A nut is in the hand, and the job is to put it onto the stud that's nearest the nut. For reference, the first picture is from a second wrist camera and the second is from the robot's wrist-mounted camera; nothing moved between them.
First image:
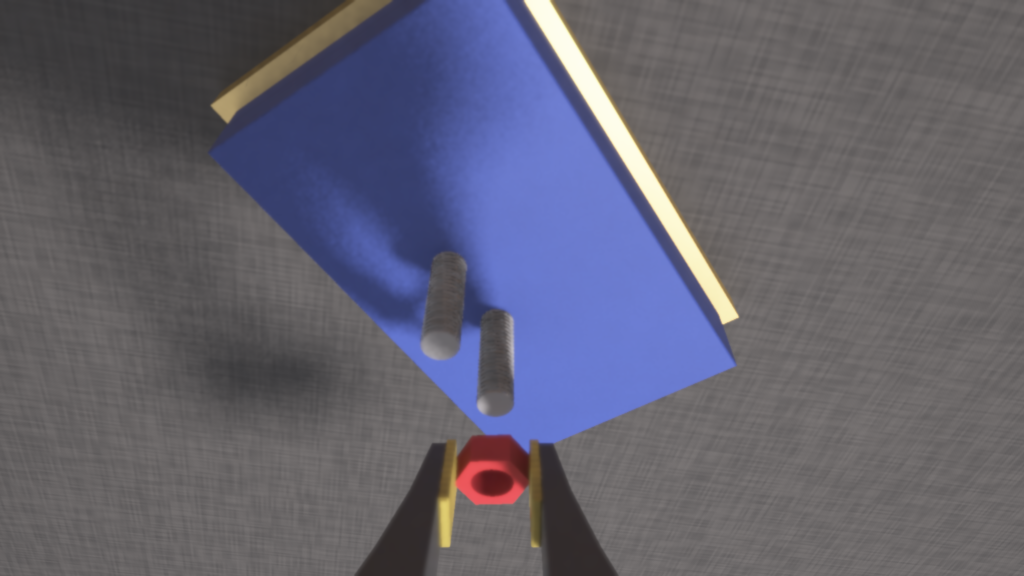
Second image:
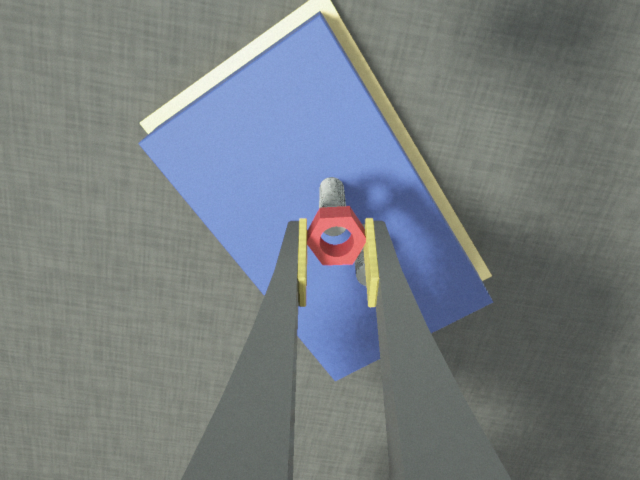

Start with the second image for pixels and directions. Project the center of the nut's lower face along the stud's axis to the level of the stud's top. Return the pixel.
(334, 212)

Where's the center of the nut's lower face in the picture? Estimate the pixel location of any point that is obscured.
(335, 229)

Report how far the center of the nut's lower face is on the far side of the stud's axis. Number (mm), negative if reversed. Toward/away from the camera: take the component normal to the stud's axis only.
-3

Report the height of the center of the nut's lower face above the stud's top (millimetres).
11

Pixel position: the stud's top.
(333, 224)

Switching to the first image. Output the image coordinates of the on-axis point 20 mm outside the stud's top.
(493, 483)

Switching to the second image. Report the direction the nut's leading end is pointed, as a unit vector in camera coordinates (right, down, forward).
[-0.01, -0.45, 0.89]

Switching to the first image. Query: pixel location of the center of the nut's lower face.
(493, 455)

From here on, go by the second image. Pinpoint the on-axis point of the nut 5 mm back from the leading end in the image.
(336, 238)

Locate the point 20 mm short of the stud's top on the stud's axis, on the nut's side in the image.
(335, 259)

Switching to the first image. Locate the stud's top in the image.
(495, 404)

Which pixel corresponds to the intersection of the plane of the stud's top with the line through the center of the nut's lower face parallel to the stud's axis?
(494, 416)

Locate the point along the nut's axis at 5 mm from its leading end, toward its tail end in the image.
(492, 475)

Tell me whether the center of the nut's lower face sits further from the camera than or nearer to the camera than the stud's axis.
further

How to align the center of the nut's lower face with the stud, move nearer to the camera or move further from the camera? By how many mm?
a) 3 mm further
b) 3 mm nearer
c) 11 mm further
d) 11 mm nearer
b

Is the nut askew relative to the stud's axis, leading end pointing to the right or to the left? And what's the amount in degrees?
1° right
